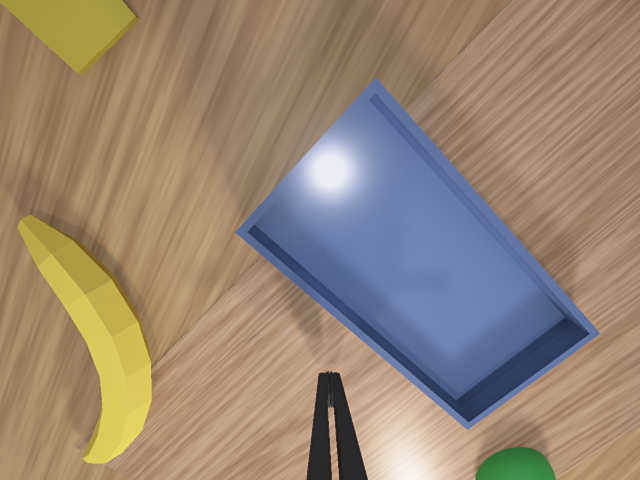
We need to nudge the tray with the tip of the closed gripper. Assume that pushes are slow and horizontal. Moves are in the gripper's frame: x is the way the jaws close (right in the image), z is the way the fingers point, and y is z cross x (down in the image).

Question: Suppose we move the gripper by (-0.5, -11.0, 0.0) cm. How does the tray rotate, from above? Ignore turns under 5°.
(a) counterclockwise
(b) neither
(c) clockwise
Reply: c
